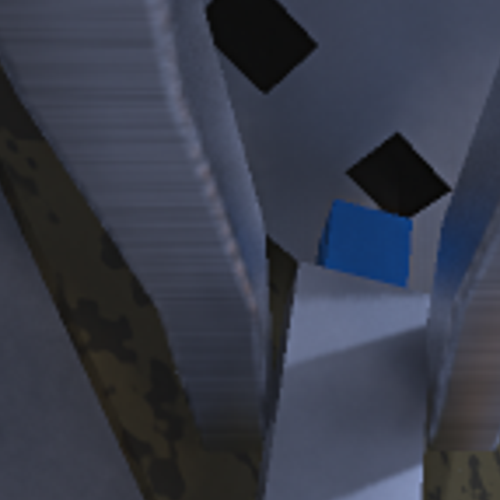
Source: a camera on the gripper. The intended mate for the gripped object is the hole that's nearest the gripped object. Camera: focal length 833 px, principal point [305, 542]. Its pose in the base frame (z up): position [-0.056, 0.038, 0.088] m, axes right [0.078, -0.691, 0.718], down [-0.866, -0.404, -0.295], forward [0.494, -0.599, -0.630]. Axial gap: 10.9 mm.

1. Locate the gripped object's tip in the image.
[364, 230]
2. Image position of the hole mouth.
[398, 181]
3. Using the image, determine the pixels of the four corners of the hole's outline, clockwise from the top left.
[344, 172], [397, 131], [452, 190], [399, 226]
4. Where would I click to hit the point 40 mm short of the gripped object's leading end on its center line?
[341, 452]
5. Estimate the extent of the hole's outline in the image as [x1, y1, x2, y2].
[344, 131, 452, 226]
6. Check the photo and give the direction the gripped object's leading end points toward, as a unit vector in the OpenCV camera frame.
[0.11, -0.90, 0.42]
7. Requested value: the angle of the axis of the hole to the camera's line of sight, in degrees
38.2 degrees
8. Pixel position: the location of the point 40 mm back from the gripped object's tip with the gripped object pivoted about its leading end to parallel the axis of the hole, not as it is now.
[358, 444]
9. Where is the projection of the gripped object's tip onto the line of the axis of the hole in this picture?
[398, 229]
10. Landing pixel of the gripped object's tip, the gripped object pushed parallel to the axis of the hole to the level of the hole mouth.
[366, 182]
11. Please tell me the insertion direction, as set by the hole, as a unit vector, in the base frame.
[1.00, 0.03, 0.00]
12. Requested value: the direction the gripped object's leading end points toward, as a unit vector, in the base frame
[1.00, 0.04, 0.08]
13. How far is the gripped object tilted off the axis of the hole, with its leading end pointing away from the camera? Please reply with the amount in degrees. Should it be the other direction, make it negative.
-2.9
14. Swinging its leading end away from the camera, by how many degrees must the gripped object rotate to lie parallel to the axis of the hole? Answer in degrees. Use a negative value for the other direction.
+2.9
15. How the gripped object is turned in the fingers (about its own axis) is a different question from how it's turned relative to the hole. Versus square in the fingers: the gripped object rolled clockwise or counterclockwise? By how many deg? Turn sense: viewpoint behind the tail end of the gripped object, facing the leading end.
Clockwise, 13.8 degrees
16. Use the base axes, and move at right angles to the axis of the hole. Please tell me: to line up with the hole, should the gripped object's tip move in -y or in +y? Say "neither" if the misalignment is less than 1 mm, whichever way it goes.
-y
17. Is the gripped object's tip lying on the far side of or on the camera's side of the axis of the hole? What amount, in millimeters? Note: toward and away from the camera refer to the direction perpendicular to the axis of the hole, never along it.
0.0 mm
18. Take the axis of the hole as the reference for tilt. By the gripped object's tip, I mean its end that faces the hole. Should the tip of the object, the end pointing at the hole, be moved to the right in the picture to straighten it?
No
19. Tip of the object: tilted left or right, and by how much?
Right by 3.3°
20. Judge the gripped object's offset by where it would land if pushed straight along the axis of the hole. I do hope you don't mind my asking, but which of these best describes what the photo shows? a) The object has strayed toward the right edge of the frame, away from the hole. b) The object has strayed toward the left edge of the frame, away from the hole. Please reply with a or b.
b
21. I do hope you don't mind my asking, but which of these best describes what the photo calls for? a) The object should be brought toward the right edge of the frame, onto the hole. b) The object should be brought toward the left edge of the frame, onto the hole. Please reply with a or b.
a
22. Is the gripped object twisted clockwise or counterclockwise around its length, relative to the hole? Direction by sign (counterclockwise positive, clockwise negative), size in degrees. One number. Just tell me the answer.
+32.6
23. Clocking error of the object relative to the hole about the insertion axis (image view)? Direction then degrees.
CCW 32.6 deg
